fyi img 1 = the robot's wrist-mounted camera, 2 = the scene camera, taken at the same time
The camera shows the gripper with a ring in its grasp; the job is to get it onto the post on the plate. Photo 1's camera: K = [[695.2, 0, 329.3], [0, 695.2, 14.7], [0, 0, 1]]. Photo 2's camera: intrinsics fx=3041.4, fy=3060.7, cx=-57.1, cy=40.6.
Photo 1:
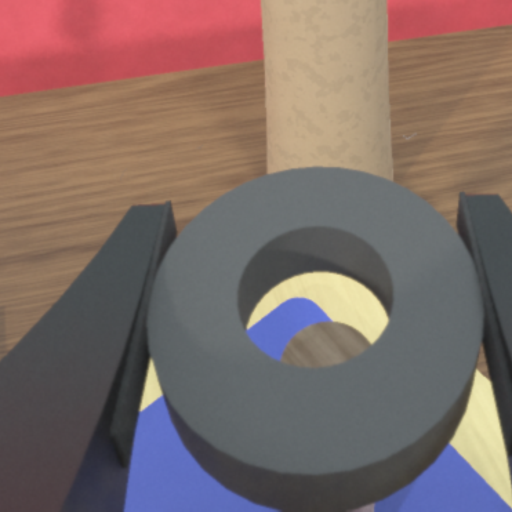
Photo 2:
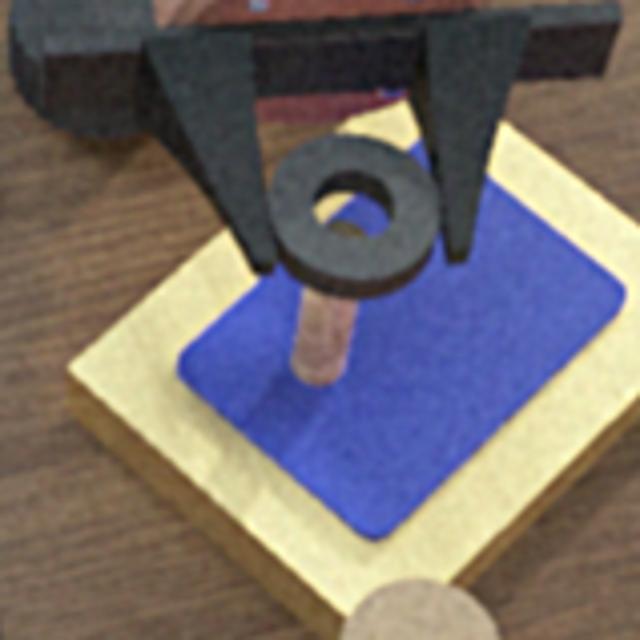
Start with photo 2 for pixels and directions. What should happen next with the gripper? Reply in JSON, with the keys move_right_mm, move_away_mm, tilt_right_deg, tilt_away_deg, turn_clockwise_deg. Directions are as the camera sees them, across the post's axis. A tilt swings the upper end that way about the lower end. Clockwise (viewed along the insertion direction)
{"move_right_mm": -1.1, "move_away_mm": -0.2, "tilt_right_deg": 0, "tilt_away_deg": 0, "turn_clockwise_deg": 0}

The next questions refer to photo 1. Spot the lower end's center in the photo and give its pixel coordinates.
(318, 336)

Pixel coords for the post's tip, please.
(328, 367)

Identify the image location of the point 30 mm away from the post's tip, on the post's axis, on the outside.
(321, 206)

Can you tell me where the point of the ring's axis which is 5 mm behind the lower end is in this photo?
(316, 312)

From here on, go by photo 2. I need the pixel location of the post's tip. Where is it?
(341, 243)

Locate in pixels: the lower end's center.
(349, 227)

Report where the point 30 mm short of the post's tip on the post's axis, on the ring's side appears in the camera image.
(356, 168)

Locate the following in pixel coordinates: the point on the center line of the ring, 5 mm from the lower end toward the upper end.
(352, 215)

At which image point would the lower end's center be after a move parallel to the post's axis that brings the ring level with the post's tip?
(346, 243)

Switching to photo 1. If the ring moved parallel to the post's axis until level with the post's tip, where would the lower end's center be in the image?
(320, 366)
